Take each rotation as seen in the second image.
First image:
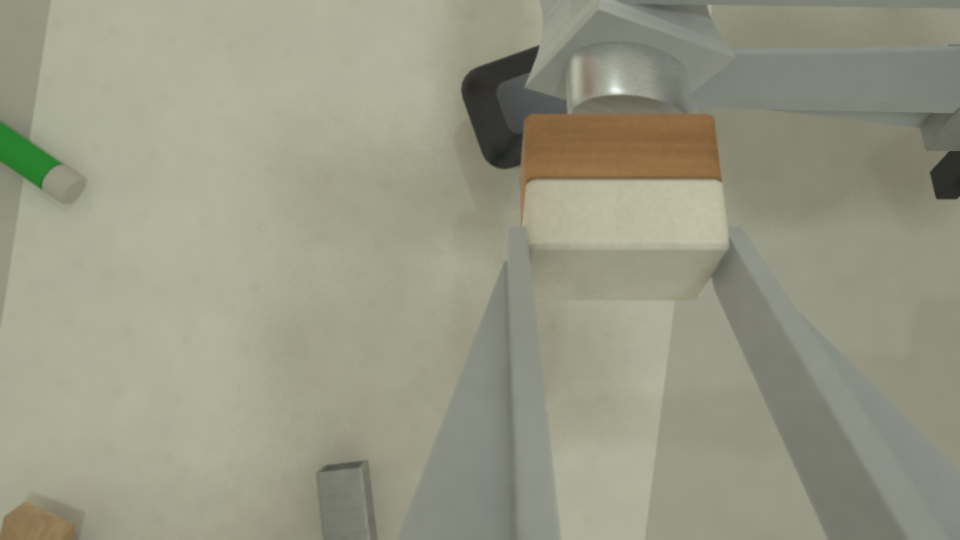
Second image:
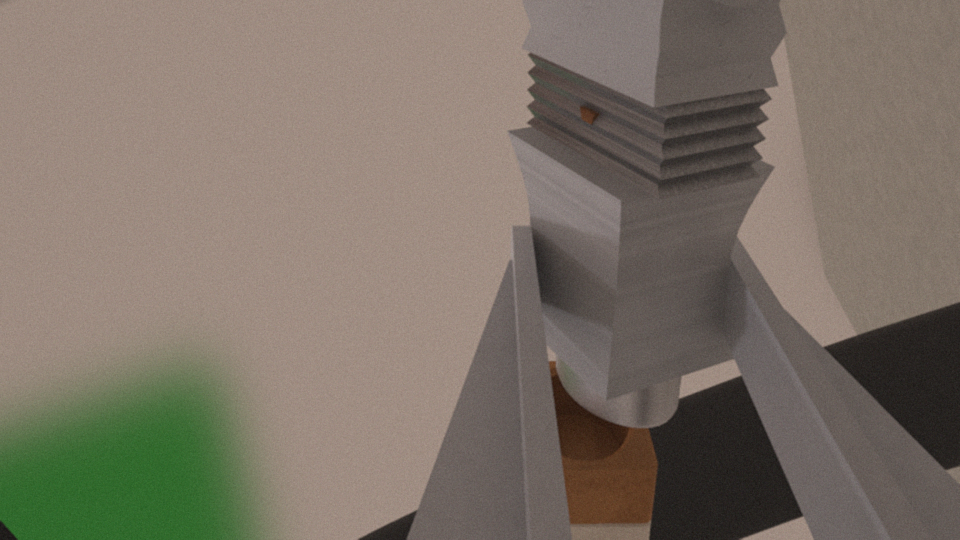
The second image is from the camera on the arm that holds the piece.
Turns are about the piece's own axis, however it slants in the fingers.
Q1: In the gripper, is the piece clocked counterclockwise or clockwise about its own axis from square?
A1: counterclockwise
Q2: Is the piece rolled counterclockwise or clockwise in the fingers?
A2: counterclockwise
